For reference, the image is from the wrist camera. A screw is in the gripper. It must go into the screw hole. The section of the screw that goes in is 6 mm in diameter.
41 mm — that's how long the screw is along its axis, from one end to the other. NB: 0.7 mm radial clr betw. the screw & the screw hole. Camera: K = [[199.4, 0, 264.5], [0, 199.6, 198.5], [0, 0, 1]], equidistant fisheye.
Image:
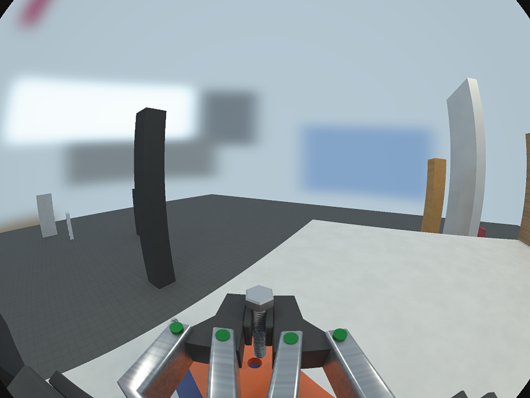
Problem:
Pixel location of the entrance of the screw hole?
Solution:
(254, 362)
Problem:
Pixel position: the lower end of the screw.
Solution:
(260, 353)
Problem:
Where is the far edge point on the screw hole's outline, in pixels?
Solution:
(254, 357)
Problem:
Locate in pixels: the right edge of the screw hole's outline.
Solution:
(262, 362)
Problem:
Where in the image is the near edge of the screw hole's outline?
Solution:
(254, 368)
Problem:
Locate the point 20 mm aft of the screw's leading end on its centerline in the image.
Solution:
(259, 330)
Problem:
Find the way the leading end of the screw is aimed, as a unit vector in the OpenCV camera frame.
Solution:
[-0.01, 0.97, 0.25]
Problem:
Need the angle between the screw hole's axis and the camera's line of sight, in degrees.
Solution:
34
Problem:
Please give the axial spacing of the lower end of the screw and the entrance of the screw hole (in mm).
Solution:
9
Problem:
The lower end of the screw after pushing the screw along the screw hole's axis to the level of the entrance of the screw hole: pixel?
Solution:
(260, 363)
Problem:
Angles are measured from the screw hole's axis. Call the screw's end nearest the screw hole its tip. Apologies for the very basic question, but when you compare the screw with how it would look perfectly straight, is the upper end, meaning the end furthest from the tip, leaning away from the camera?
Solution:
No
